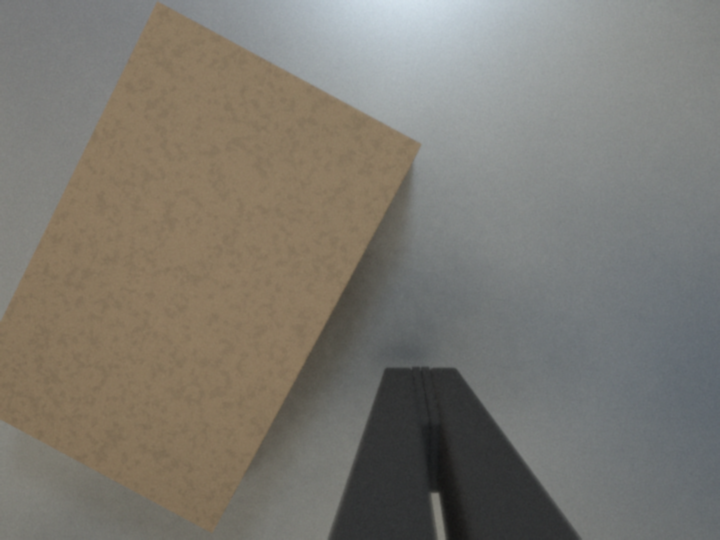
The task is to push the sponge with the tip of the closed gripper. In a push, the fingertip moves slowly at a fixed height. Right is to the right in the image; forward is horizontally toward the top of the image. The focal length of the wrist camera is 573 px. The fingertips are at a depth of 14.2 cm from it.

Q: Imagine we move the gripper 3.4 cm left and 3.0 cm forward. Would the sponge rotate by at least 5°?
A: Yes.

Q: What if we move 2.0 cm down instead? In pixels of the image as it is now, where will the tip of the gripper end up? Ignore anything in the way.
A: [415, 376]

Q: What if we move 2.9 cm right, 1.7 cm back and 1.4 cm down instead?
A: [523, 445]

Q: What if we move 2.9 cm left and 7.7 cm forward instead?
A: [299, 78]

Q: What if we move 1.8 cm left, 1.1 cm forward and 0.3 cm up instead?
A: [345, 354]

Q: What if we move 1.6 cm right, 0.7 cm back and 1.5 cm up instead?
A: [498, 447]

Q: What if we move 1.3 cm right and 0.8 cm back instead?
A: [470, 428]
